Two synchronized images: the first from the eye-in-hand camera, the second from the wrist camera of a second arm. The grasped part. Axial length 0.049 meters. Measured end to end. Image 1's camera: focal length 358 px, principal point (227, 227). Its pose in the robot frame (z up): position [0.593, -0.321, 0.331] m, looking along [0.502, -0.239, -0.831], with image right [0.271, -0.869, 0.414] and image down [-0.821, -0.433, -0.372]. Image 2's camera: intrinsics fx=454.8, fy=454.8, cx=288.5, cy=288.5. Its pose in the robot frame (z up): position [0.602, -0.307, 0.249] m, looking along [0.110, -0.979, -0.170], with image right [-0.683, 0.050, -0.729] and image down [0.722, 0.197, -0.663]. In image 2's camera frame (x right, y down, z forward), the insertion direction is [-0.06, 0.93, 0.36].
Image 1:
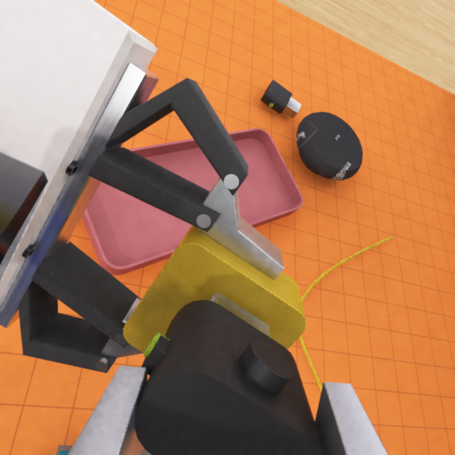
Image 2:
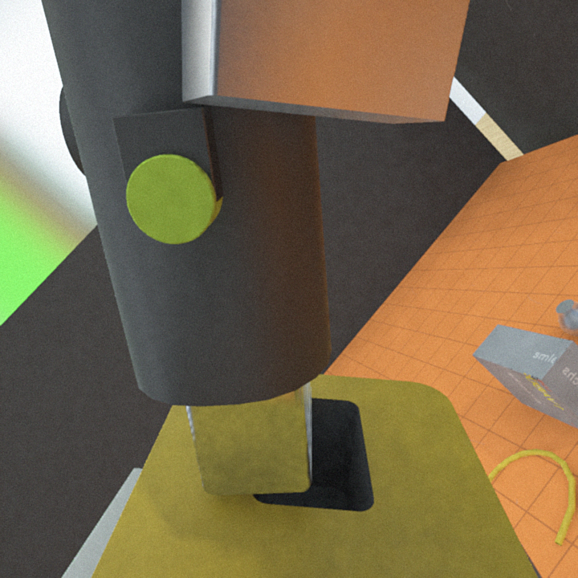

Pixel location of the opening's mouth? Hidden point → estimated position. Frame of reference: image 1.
(227, 336)

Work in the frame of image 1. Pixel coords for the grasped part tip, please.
(231, 322)

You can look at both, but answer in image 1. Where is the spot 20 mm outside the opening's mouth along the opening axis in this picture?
(220, 380)

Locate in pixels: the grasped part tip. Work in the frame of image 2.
(265, 438)

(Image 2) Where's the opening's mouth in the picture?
(312, 443)

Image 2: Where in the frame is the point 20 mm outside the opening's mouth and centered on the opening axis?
(325, 310)

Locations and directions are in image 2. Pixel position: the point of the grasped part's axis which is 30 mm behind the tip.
(233, 212)

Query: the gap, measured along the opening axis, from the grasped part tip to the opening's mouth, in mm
2.2 mm

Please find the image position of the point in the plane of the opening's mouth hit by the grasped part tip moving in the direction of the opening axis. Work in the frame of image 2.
(264, 451)

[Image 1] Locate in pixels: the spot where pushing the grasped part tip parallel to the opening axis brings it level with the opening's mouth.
(232, 318)

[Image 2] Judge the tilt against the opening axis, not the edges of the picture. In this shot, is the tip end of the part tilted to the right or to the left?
It's tilted to the right.

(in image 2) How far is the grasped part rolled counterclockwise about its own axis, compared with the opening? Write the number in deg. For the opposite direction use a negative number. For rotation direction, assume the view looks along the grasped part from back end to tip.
0

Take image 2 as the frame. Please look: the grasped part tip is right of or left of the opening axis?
left

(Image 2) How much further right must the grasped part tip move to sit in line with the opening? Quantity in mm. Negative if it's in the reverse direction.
6.4

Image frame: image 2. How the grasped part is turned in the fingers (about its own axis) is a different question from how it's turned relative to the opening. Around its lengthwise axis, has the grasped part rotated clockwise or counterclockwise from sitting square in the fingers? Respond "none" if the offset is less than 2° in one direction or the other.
clockwise

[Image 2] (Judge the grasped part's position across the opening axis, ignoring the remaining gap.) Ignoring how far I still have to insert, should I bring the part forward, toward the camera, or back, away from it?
I should bring it back.

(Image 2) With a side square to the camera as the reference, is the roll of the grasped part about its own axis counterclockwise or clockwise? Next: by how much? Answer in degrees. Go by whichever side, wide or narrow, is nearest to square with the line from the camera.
clockwise, 10°

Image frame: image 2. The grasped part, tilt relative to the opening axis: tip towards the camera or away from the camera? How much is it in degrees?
away, 1°

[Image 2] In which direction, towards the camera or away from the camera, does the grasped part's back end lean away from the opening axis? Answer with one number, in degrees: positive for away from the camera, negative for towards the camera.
-1

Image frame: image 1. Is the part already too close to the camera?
Yes

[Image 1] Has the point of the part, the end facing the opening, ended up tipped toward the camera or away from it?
Away from it

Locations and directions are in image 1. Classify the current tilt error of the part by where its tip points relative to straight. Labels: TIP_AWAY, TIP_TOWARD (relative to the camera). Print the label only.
TIP_AWAY
